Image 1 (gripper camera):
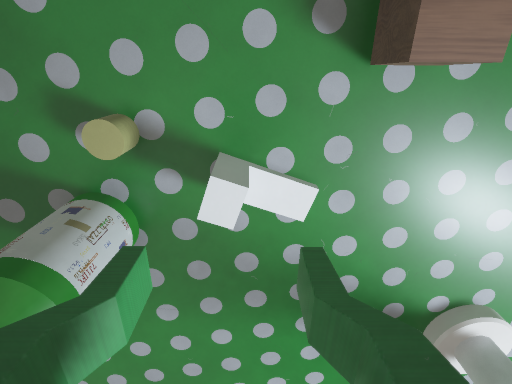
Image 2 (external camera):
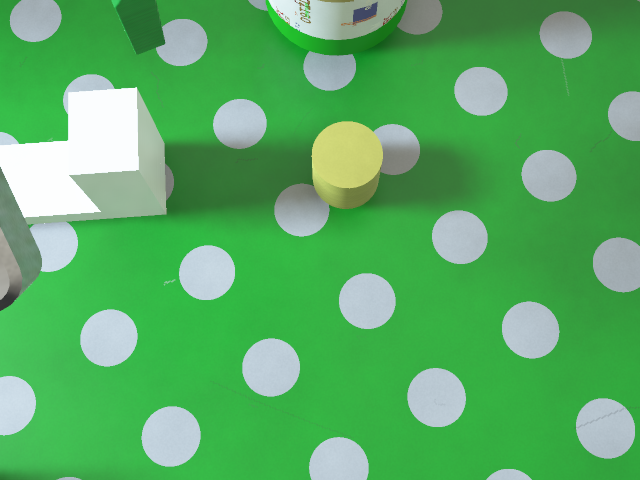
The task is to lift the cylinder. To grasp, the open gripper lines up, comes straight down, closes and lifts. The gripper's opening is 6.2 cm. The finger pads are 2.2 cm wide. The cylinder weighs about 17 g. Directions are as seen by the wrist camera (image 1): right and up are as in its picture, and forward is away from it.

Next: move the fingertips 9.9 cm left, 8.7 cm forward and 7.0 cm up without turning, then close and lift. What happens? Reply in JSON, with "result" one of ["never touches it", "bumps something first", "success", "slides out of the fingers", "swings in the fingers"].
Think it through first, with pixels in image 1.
Open fingertips: (63, 139) and (147, 140)
Their height above the table: 1.6 cm
Way in: clear.
The fingers overlap it by 1.2 cm from their tips.
Width at the pads: 2.8 cm
Once gripped, the pads press on it head-on.
Weight: about 17 g
Center of mass: (112, 136), 0.3 cm horizontally from the middle of where it's gripped
The pads can hold that.
Answer: {"result": "success"}

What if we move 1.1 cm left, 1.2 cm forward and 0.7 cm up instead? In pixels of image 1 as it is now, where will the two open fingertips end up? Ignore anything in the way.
(135, 246) and (270, 246)

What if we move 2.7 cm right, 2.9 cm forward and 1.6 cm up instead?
(222, 221) and (339, 222)

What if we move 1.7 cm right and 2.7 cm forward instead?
(202, 253) and (321, 253)

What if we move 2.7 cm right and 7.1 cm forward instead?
(230, 238) and (321, 239)
